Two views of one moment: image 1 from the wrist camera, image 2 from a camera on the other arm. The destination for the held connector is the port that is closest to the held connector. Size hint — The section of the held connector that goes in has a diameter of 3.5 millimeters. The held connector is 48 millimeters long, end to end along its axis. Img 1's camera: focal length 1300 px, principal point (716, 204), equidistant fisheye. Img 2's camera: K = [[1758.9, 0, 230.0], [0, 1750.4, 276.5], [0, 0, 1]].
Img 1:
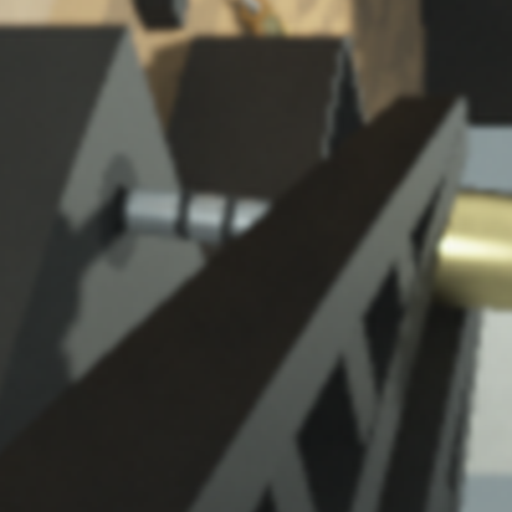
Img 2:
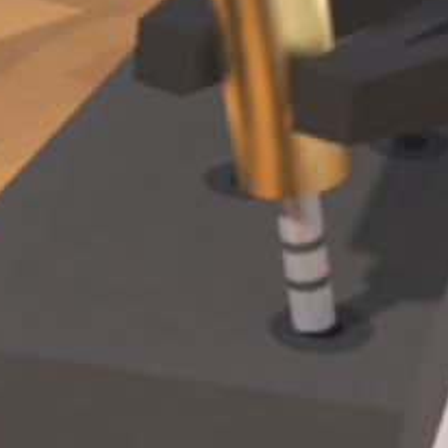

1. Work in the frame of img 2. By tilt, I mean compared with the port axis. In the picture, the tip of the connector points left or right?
right
